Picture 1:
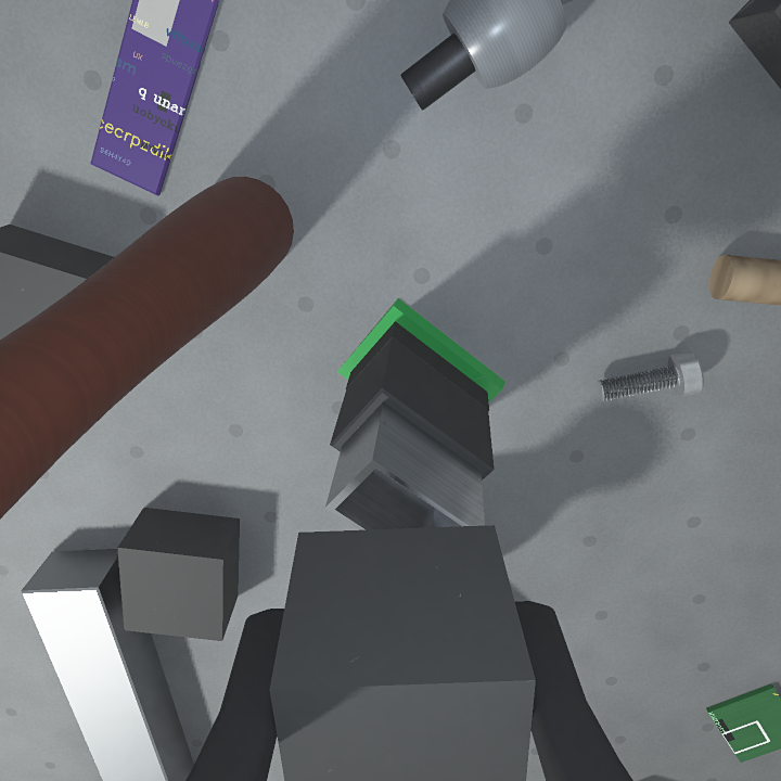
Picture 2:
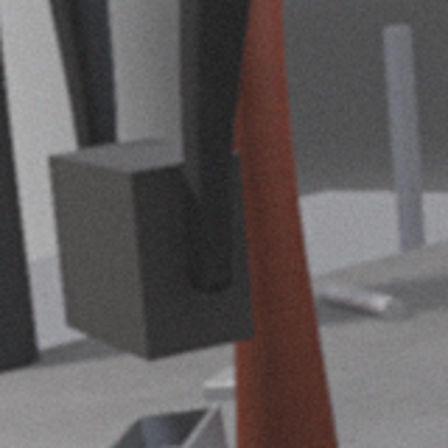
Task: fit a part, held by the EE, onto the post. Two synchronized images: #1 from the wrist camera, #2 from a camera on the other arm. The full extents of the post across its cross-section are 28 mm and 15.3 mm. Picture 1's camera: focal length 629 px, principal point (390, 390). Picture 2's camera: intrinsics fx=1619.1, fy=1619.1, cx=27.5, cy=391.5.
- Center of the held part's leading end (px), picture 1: (398, 573)
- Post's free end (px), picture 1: (405, 522)
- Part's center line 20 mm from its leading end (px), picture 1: (401, 671)
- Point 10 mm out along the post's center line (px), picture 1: (401, 559)
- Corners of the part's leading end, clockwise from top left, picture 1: (298, 531), (494, 524), (490, 612), (309, 619)
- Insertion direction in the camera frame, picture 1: [0.09, -0.49, 0.87]
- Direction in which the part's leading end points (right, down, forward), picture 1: [-0.02, -0.43, 0.90]
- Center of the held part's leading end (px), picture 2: (156, 333)
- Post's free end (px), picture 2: (160, 430)
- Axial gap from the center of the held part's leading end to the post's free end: 16.4 mm
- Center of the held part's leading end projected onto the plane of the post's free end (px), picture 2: (175, 426)
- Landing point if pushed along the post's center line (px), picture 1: (404, 510)

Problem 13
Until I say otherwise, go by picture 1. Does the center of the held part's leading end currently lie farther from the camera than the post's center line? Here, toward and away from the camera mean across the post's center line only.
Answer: No

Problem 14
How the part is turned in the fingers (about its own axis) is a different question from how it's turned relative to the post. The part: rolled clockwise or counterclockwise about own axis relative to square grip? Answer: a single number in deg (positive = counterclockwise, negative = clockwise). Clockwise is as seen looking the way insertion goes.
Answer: 0

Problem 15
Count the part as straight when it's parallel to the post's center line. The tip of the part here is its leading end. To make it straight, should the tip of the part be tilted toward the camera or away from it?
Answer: The tip should be tilted 4° toward the camera.

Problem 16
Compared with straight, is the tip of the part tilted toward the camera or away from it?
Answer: The tip is tilted 4° away from the camera.

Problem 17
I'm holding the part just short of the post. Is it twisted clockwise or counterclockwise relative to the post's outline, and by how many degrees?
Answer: Counterclockwise, 40 degrees.

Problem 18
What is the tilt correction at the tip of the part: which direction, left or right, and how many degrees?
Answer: Right, 6°

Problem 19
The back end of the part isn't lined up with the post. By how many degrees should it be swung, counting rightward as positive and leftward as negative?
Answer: -6°

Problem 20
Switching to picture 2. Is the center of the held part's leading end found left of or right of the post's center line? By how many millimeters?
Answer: 2.7 mm right

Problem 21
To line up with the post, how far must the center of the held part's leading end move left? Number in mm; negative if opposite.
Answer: 2.7
